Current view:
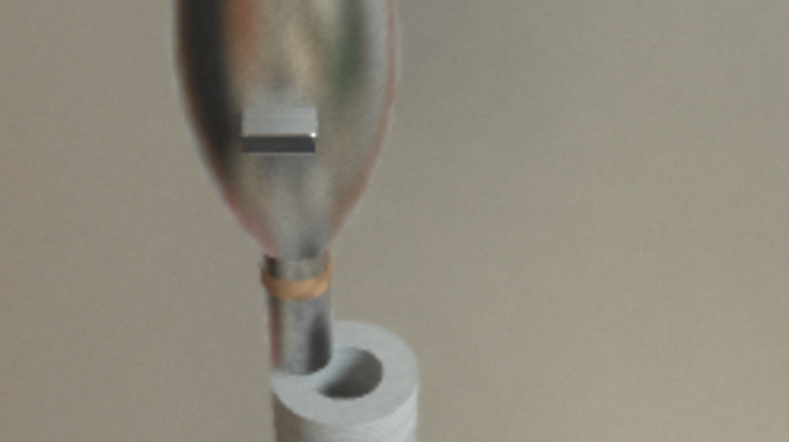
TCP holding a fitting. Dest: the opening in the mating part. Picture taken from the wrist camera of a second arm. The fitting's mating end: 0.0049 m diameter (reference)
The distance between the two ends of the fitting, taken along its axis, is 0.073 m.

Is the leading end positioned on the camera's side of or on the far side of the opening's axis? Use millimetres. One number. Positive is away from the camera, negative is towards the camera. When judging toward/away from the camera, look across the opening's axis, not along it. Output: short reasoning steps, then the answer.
Leading end at (300, 353), opening at (344, 371)
Gap along the axis ≈ 0.3 mm
Pushed straight in, it lands at (301, 356)
Its miss has a component of 16.3 px away from the camera
Scale that way ≈ 9.7 px/mm
Offset = 16.3 / 9.7 = 1.7 mm
Answer: 1.7
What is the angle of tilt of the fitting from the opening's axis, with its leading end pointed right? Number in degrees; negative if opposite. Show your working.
Leading end at (300, 353)
20 mm back along its center line: (287, 109)
If it were straight, that would be at (287, 109)
The difference has a component of 0.0 px left
At about 16.57 px/mm, that's 0.0 / 16.57 = 0.0 mm
Its tail end leans asin(0.0 / 20) = 0° that way
Answer: 0
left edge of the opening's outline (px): (305, 372)
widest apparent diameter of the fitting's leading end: 67 px
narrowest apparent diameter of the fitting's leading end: 46 px
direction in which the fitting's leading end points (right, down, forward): [0.00, 0.61, 0.79]
